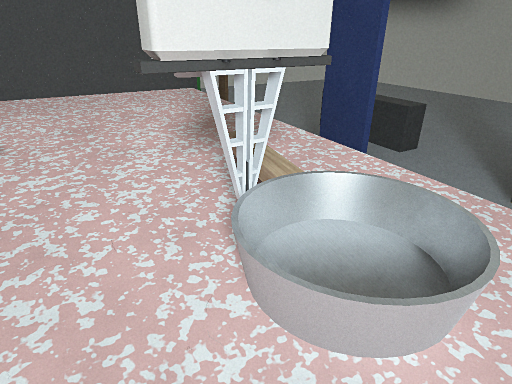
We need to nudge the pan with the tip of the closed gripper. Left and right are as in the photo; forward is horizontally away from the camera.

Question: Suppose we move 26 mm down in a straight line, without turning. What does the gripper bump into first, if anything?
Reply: The table
